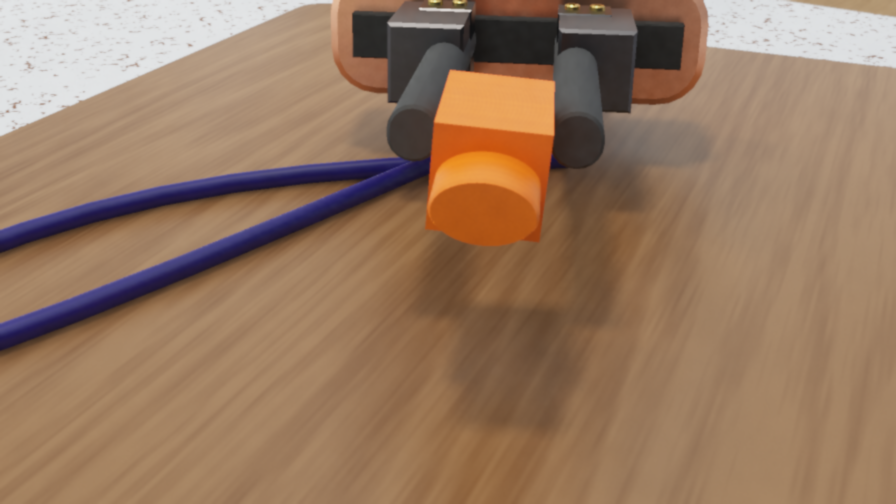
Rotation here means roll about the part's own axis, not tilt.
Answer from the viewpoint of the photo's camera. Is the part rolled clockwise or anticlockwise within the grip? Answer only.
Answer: clockwise
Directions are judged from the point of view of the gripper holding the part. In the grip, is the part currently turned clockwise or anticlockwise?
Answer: anticlockwise
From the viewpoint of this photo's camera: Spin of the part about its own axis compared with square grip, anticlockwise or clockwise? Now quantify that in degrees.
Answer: clockwise, 4°
